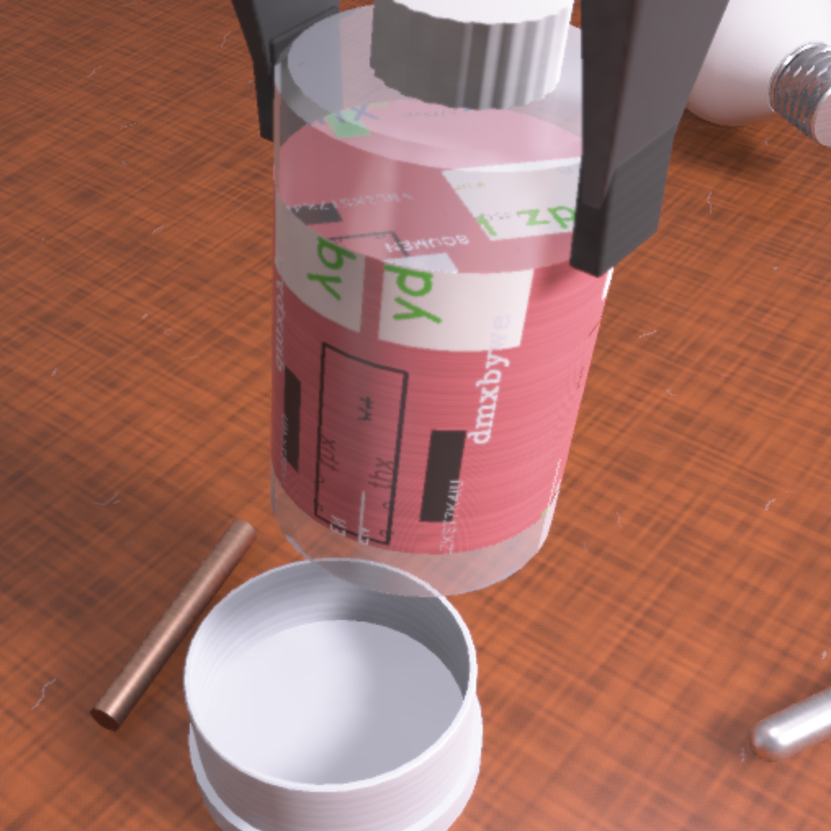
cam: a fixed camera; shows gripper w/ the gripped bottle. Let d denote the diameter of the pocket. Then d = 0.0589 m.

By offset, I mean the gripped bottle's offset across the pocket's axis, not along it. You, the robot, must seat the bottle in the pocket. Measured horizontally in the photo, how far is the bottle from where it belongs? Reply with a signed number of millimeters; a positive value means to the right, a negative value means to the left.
+18.5 mm
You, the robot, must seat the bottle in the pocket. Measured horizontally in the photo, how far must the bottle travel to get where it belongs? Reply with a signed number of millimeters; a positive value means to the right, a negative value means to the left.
-18.5 mm
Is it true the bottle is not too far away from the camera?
No
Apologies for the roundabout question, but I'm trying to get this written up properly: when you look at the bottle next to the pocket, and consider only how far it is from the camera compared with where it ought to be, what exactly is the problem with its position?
It's too far from the camera
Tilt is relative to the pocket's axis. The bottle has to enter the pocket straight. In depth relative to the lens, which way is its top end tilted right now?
Away from the lens
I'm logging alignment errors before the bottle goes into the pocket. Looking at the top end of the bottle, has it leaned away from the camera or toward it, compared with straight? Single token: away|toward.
away
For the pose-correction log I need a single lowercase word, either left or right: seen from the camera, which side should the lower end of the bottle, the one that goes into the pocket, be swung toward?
right
